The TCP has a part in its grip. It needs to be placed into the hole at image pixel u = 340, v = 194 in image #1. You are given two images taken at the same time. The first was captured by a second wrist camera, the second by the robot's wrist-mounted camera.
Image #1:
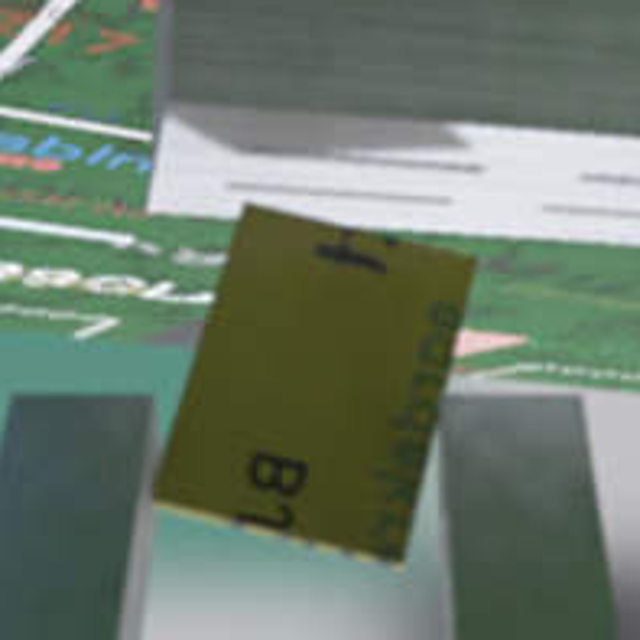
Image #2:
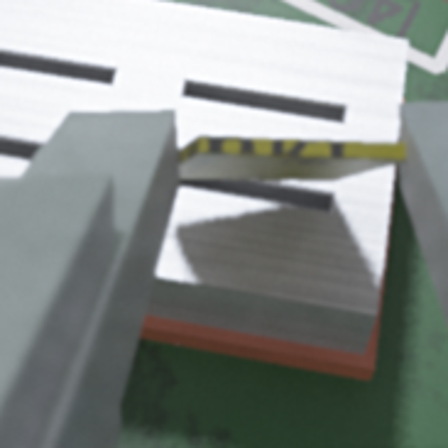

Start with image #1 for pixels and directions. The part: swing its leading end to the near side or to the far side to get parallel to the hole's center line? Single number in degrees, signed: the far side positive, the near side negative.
-15
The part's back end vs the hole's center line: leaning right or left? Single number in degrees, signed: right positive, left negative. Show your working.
Leading end at (360, 231)
30 mm back along its center line: (280, 515)
If it were straight, that would be at (353, 537)
The difference has a component of 72.4 px left
At about 10.67 px/mm, that's 72.4 / 10.67 = 6.8 mm
Its back end leans asin(6.8 / 30) = 13° that way, so its leading end points right
=> -13
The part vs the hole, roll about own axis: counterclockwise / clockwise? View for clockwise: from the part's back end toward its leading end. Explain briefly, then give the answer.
Across its leading end, its midline runs from (244, 203) to (478, 260)
Matched to the hole, that would run from (245, 193) to (473, 269)
So it's rolled about 11° counterclockwise
=> counterclockwise
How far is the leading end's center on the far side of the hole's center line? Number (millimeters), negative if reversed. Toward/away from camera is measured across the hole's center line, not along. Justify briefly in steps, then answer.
Image #1: leading end at (360, 231), hole at (340, 194)
Image #2: leading end at (246, 172), hole at (263, 100)
Let g be the gap along the axis, d the offset away from image #1's camera, and s the offset to the right in image #1
s ≈ 2.2 mm
In image #1 it looks 3.6 mm out along the axis: 0.97 g + 0.25 d = 3.6
In image #2 it looks -9.5 mm out along the axis: 0.39 g + 0.92 d + 0.01 s = -9.5
Solving: g = 7.2 mm, d = -13.4 mm
=> -13.4
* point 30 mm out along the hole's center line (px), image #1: (333, 470)
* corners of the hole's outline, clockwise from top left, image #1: (229, 183), (451, 199), (445, 205), (227, 189)
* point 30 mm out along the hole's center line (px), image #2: (262, 6)
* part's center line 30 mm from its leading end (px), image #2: (302, 149)
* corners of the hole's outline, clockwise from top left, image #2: (185, 80), (345, 106), (343, 122), (182, 95)
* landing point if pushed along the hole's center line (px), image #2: (247, 190)
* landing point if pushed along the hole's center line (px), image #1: (362, 160)
